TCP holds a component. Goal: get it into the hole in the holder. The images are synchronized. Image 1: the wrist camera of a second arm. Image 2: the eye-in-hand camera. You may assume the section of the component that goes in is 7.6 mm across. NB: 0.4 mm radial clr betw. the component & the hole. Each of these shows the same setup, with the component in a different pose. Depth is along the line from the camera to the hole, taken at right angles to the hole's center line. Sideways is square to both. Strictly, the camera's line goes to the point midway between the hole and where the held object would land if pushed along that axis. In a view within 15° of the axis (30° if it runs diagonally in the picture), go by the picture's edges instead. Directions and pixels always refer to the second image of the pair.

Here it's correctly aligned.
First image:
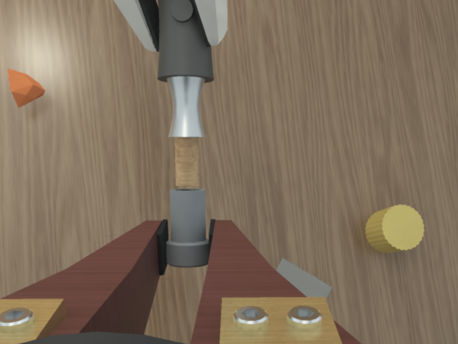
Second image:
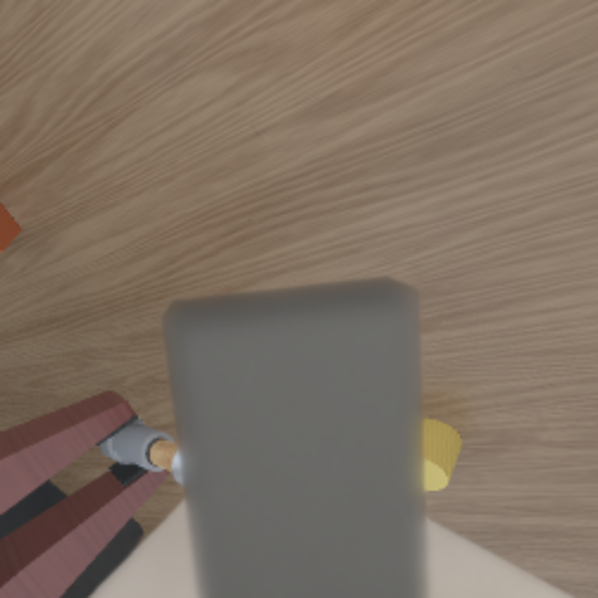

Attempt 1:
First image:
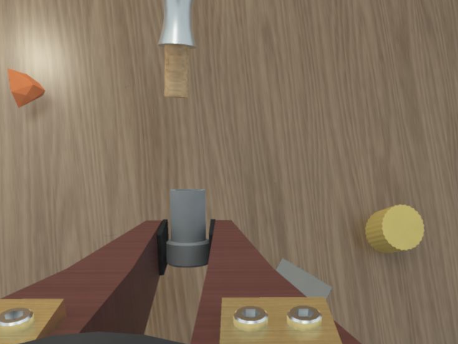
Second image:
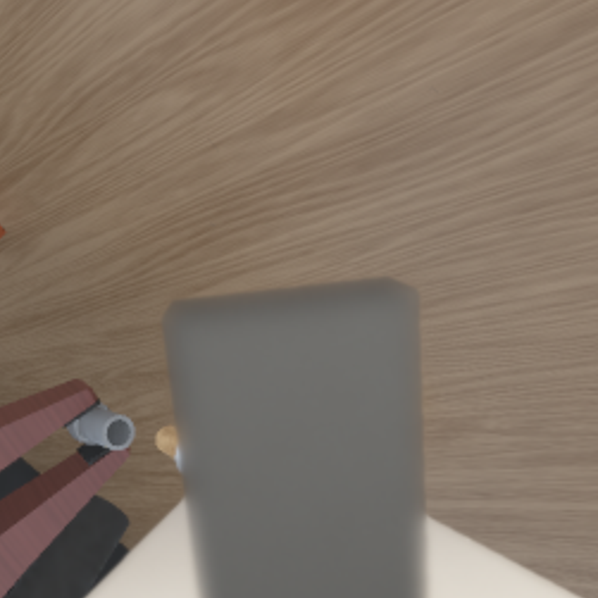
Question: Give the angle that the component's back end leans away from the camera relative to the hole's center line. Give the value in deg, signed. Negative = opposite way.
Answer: 0

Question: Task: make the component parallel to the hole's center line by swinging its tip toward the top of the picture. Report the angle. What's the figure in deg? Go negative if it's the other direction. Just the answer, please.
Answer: -5

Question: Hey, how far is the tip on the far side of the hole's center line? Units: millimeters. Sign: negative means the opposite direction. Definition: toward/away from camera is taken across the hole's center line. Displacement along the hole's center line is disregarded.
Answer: -2

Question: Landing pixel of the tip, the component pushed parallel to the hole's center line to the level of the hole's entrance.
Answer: (117, 421)

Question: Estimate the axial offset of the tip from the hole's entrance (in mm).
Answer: 29 mm

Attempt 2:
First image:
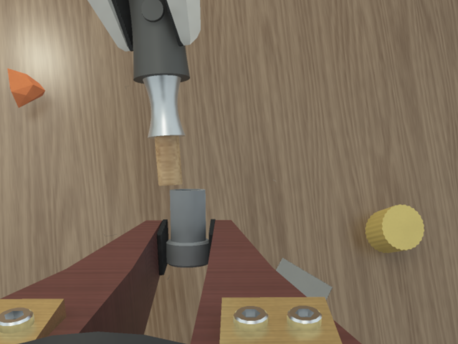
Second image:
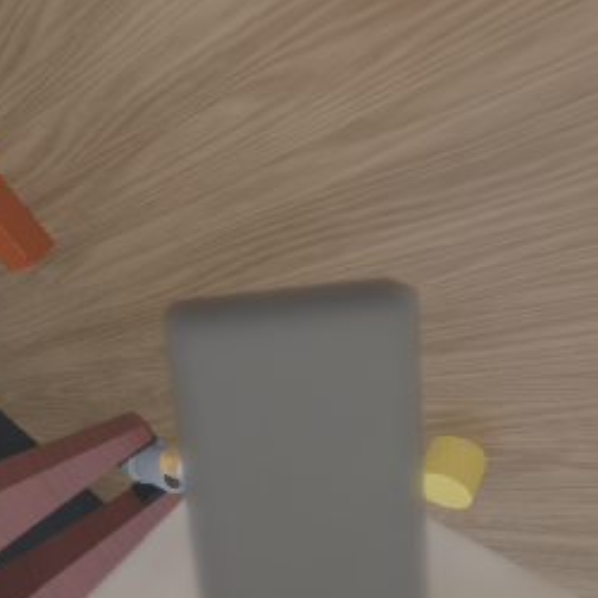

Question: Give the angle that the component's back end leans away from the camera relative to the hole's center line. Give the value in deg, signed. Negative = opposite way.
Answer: -3

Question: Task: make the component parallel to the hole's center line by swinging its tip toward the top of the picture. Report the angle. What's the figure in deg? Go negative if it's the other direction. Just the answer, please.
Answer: 3

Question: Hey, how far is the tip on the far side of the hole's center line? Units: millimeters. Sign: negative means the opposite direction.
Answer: -5

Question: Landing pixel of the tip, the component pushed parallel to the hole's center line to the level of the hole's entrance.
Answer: (167, 460)

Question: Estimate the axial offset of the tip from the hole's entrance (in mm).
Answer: 2 mm

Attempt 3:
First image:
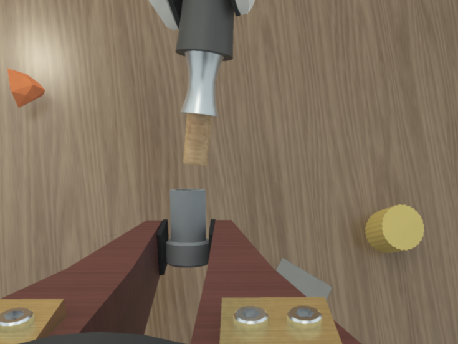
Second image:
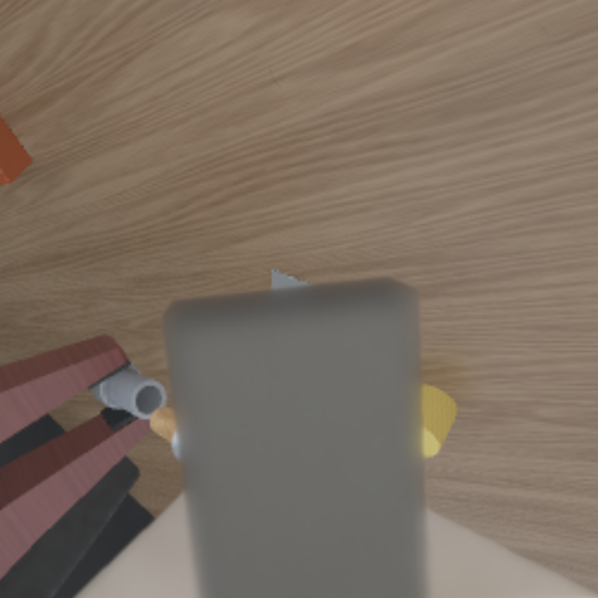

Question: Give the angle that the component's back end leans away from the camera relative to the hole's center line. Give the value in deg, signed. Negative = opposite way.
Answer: 4

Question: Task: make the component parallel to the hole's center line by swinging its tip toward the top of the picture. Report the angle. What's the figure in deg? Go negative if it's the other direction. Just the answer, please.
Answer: -4

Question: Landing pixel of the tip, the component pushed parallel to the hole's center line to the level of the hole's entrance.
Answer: (147, 411)

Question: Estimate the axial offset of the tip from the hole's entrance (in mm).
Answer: 8 mm
